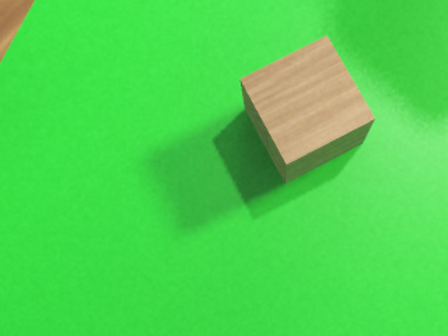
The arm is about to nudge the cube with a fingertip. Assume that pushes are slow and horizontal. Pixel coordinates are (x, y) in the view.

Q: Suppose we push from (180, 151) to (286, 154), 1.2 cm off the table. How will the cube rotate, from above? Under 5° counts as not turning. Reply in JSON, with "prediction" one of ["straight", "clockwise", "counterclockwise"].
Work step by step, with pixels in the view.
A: In the view, it goes mostly right.
The center of mass is at (305, 113).
The push's line passes below the center of mass.
Pushing right, below the center of mass, turns it counterclockwise.
Answer: {"prediction": "counterclockwise"}
